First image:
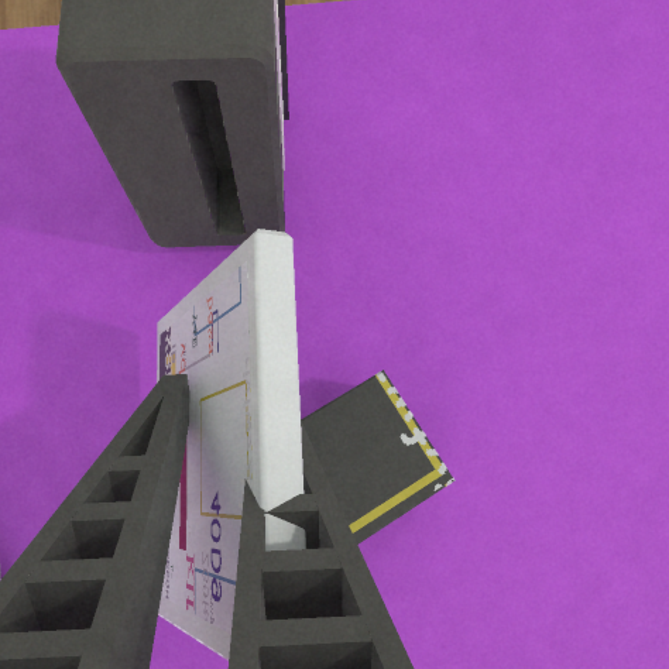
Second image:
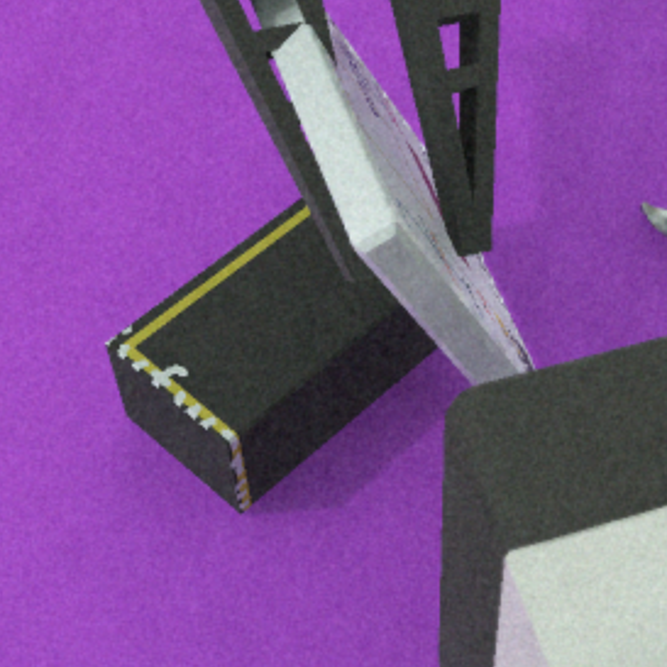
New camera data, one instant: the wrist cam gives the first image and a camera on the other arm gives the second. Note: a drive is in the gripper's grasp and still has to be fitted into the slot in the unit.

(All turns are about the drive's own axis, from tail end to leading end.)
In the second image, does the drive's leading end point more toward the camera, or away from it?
Toward
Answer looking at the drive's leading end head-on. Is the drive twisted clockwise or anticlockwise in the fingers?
Anticlockwise
